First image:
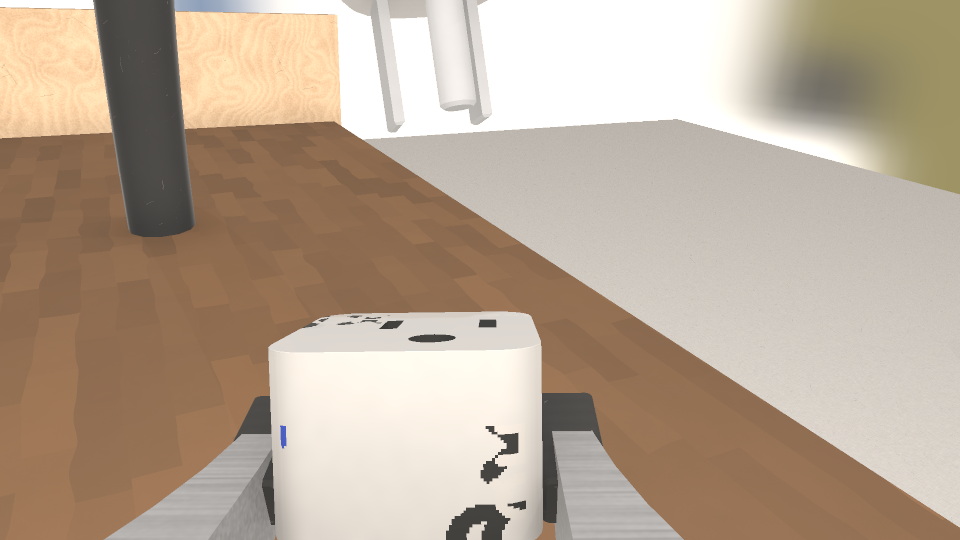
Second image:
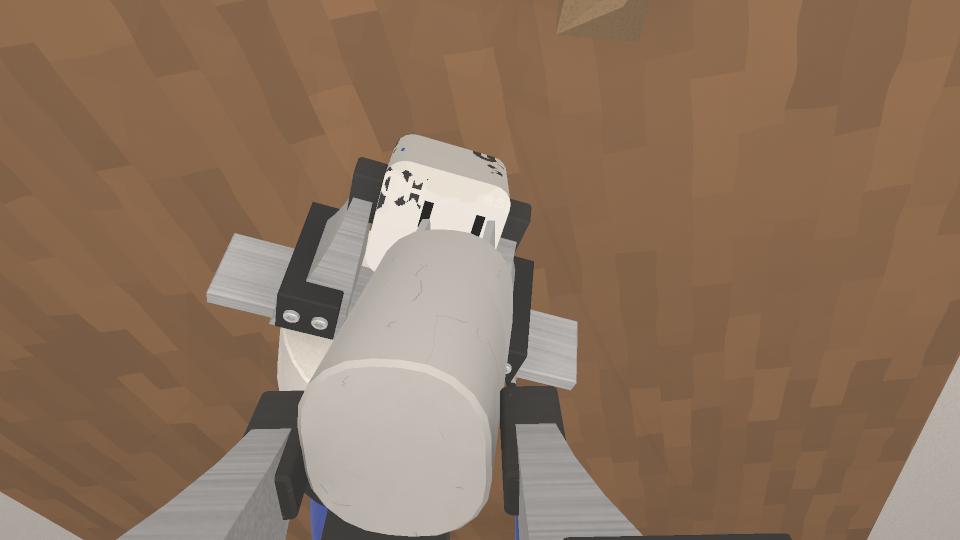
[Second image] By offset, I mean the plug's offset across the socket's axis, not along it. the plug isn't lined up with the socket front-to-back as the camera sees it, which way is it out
forward, toward the camera
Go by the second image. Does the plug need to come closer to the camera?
No.
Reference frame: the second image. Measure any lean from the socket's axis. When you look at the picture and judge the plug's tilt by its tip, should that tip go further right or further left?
The tip should go further left.
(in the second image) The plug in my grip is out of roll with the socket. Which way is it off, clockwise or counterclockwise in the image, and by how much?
Counterclockwise, by 18°.
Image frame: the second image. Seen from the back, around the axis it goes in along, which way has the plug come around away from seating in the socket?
Counterclockwise
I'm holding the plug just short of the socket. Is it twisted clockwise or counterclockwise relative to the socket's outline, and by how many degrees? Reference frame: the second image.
Counterclockwise, 18 degrees.
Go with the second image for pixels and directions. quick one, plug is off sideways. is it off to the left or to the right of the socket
to the right
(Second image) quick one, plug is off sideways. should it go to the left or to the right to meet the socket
to the left
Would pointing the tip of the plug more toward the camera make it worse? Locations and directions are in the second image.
No
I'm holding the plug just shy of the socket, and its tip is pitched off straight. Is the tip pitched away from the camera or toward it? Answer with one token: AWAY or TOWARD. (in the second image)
AWAY
